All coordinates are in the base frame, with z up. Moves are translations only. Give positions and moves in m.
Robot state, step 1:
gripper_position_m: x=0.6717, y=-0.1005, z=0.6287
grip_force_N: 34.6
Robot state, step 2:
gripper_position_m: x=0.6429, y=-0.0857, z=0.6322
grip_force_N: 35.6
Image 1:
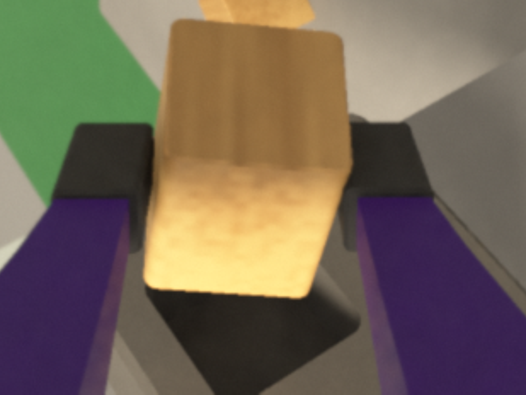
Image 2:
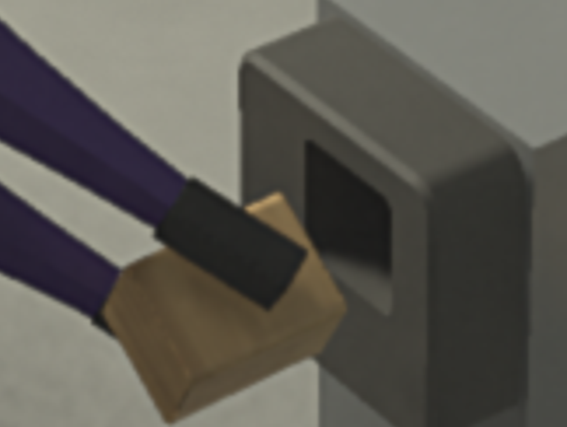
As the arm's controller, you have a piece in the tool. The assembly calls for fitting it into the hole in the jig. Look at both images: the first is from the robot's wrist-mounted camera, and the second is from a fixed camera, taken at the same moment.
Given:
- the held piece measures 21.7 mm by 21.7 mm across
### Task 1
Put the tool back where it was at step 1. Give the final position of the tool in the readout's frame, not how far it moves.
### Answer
x=0.6717, y=-0.1005, z=0.6287

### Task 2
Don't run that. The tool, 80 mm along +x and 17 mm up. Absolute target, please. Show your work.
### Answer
Now at x=0.6429, y=-0.0857, z=0.6322
Move by x=0.0800, y=0.0000, z=0.0170
x: 0.6429 + 0.0800 = 0.7229
y: -0.0857 + 0.0000 = -0.0857
z: 0.6322 + 0.0170 = 0.6492
Answer: x=0.7229, y=-0.0857, z=0.6492
